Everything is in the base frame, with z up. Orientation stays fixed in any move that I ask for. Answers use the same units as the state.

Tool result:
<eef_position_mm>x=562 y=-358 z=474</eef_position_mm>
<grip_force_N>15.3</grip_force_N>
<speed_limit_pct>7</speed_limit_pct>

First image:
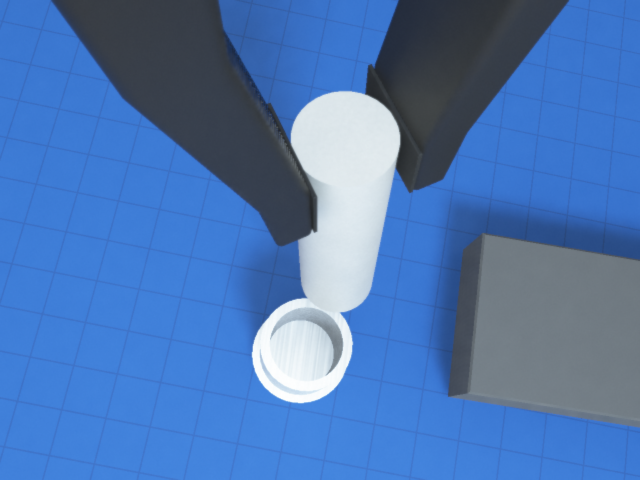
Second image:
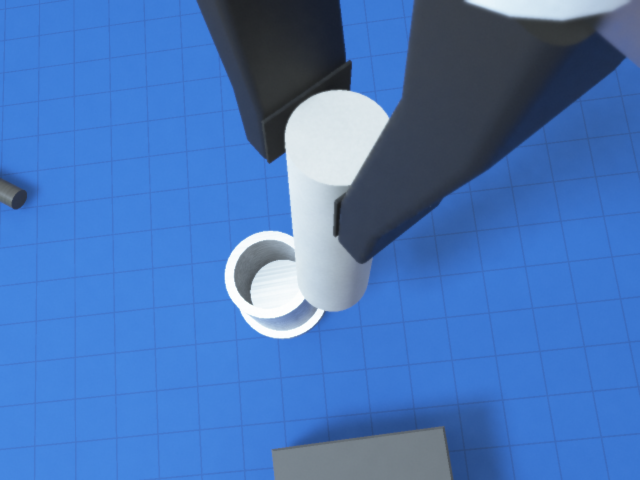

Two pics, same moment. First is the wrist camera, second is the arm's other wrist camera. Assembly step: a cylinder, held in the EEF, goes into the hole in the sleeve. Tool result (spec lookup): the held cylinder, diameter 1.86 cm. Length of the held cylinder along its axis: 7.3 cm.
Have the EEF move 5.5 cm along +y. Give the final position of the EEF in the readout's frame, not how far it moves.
x=562 y=-303 z=474
